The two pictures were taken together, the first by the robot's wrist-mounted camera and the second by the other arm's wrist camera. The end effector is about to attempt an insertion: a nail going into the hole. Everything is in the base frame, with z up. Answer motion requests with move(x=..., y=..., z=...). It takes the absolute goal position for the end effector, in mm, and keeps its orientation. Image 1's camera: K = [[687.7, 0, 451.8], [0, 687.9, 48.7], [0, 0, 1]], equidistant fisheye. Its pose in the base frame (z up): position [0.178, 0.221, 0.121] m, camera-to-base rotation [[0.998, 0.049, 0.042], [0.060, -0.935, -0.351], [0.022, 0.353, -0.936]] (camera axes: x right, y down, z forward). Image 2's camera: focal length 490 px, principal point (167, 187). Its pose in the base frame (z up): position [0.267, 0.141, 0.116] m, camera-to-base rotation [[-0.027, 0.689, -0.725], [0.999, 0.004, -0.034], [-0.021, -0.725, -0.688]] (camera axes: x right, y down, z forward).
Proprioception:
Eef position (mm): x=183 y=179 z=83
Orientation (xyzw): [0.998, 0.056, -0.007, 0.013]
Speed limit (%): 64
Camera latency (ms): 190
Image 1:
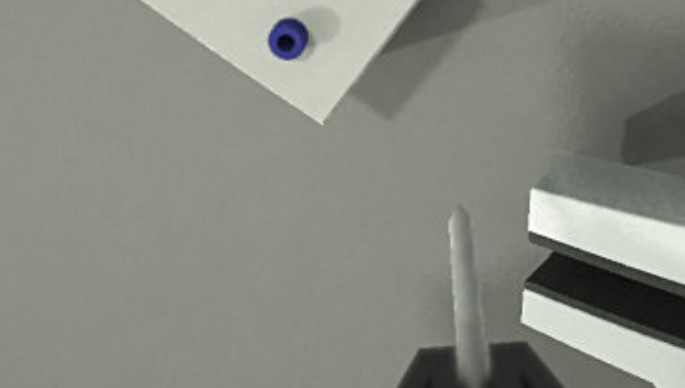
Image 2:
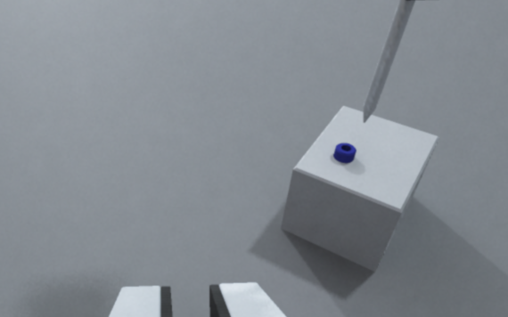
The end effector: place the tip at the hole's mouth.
move(x=158, y=187, z=56)
